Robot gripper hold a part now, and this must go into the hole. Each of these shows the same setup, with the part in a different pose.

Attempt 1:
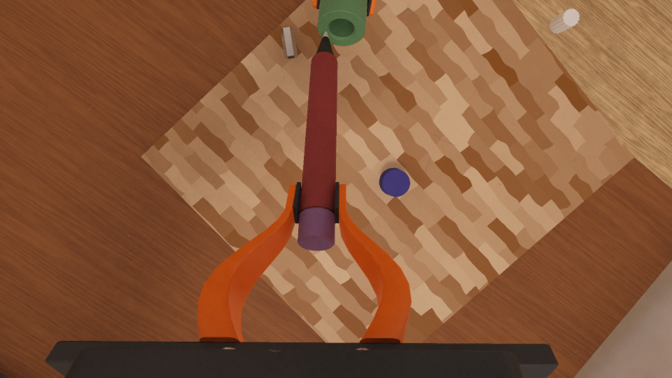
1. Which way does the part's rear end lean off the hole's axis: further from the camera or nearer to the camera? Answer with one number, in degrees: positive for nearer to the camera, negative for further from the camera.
15
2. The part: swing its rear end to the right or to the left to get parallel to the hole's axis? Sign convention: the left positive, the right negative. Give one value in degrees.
2
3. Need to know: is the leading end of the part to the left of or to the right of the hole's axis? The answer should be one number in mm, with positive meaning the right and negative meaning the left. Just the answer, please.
-9.8
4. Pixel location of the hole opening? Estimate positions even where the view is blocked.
[341, 29]
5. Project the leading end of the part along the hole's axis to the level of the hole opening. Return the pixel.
[326, 29]
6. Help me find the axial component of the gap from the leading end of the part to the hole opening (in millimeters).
2.5 mm

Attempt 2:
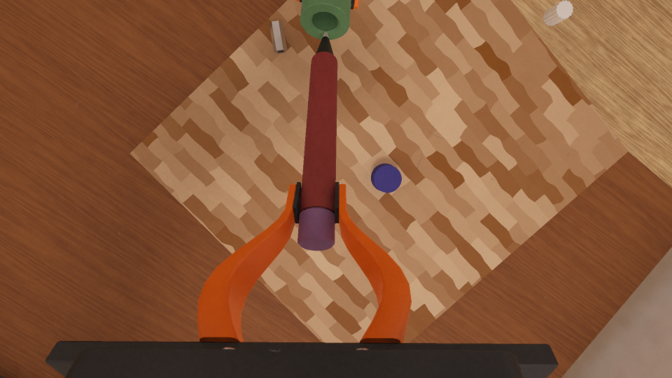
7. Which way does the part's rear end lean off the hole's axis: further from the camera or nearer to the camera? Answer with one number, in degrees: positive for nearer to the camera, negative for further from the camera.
16
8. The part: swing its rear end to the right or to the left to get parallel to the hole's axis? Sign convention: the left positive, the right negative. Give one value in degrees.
2
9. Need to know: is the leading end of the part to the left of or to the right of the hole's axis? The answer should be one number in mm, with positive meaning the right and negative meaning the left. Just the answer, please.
1.2
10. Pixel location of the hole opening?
[324, 23]
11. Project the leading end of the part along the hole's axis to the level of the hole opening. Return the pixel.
[326, 29]
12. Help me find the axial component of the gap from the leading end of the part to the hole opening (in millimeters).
2.1 mm

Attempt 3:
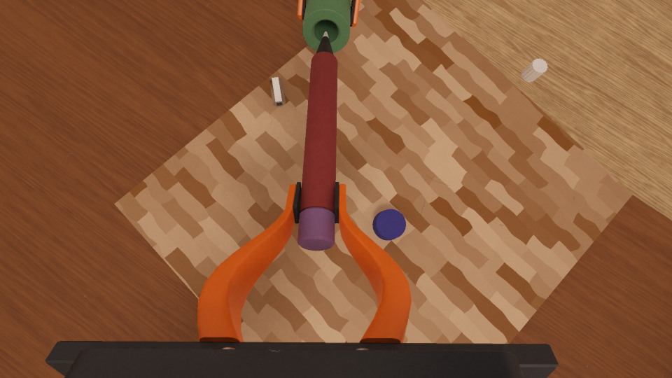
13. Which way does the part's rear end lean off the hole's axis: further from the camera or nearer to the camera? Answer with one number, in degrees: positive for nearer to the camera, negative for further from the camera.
-2
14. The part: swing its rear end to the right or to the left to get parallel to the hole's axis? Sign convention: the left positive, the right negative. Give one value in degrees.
2
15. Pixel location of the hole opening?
[326, 33]
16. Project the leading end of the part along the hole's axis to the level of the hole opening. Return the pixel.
[326, 29]
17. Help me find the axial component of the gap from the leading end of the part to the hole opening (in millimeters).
3.7 mm

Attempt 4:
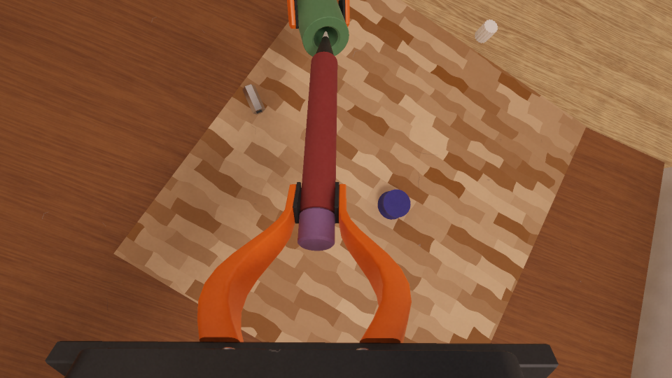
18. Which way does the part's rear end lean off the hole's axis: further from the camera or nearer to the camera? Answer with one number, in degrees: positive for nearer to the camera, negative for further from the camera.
5
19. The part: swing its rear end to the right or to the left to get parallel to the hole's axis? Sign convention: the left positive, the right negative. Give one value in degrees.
-13
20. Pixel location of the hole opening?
[326, 39]
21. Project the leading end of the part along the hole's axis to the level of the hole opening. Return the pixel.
[325, 32]
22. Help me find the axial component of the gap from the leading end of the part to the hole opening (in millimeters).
0.3 mm

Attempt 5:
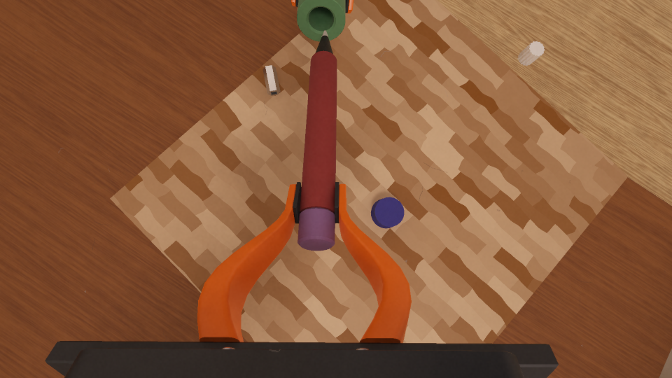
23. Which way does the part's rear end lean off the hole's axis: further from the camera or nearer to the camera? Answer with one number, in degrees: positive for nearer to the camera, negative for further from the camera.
0
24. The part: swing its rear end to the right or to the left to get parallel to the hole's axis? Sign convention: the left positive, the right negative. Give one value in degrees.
0
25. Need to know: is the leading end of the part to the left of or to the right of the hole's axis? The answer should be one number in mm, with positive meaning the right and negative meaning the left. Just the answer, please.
3.0
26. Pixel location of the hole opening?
[321, 20]
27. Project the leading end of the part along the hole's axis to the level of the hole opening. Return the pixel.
[325, 26]
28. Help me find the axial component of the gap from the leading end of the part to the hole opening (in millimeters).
5.3 mm

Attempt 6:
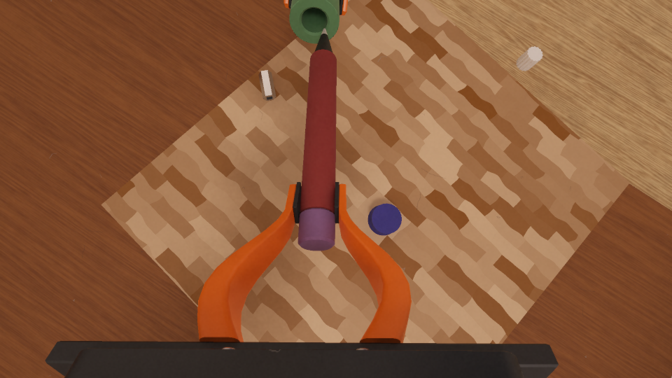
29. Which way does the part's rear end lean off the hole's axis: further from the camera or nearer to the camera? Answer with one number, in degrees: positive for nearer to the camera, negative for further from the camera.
-2
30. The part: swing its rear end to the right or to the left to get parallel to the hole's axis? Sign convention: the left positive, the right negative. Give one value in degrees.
1
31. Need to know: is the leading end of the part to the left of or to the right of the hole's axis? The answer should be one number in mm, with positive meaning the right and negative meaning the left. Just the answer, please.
6.7
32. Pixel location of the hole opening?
[314, 21]
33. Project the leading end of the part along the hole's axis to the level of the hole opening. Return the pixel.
[324, 29]
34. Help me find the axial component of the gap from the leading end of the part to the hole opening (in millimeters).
0.2 mm

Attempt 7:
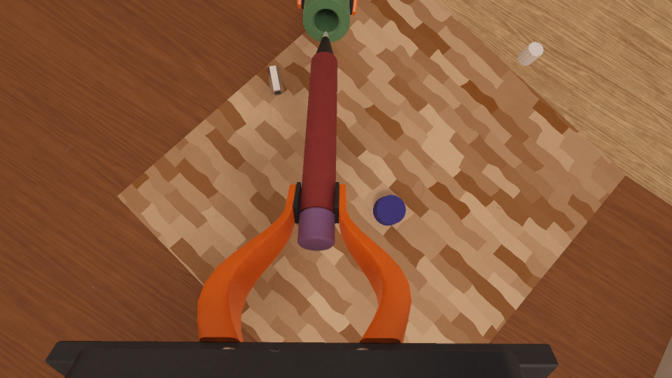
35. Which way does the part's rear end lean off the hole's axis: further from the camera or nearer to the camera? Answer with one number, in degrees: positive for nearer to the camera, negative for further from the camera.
0
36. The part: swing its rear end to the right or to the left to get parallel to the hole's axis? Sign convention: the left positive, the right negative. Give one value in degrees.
0
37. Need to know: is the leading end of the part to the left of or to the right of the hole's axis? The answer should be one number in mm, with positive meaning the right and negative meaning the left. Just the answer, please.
0.0
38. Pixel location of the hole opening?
[326, 22]
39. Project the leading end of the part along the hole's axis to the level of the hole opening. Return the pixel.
[326, 22]
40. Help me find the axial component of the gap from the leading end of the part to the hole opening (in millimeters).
10.7 mm

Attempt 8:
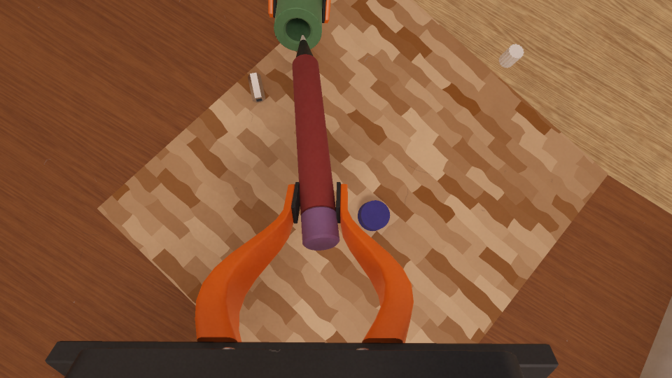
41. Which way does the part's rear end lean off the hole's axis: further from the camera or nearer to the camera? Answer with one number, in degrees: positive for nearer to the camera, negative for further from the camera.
2
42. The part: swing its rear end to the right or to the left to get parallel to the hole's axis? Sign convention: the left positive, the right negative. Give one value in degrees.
5
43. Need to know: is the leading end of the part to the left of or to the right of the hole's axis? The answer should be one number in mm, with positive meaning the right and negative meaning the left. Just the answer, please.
3.2
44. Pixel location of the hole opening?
[298, 31]
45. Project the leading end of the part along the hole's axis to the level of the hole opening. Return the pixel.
[303, 31]
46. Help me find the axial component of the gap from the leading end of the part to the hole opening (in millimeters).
4.8 mm
